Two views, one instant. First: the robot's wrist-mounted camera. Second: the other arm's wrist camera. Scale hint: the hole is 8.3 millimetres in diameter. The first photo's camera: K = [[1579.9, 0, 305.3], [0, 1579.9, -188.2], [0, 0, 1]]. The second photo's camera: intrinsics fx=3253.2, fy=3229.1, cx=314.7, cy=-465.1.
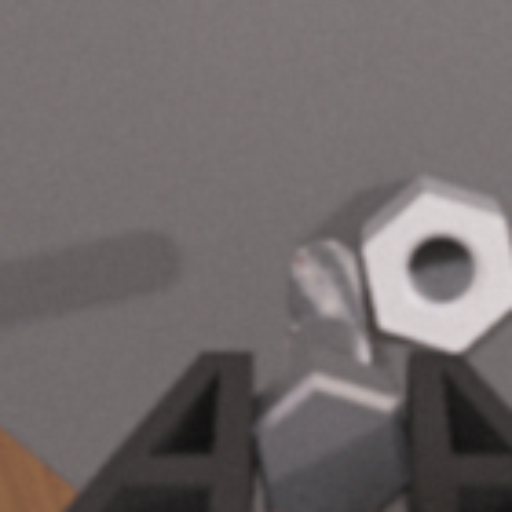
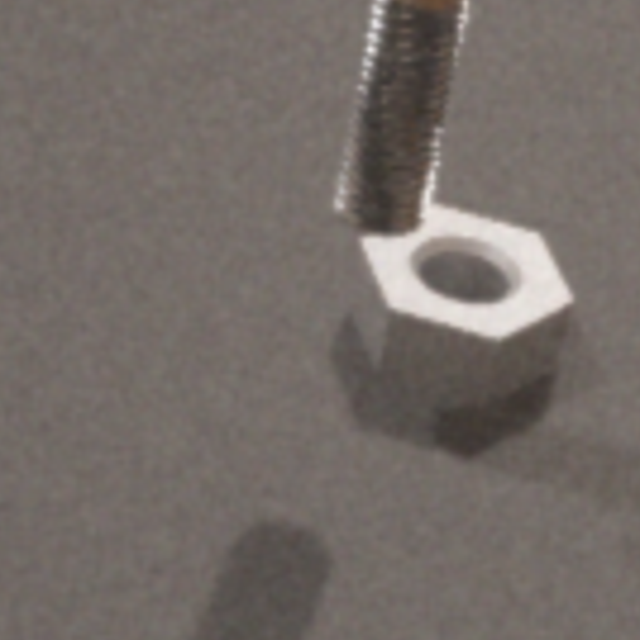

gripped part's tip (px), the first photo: (325, 274)
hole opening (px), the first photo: (441, 273)
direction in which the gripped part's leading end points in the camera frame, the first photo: [0.00, -0.05, 1.00]
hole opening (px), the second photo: (466, 269)
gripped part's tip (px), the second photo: (379, 212)
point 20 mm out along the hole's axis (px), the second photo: (504, 80)
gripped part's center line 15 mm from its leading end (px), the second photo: (407, 62)
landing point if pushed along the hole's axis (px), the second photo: (357, 328)
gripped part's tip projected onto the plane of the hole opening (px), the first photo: (323, 240)
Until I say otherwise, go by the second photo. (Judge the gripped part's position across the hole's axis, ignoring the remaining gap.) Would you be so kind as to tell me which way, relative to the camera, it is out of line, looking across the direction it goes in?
Toward the camera
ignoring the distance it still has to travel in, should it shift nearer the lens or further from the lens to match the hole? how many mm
further from the lens, 11.8 mm
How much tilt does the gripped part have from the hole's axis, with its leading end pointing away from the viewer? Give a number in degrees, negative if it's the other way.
0.0
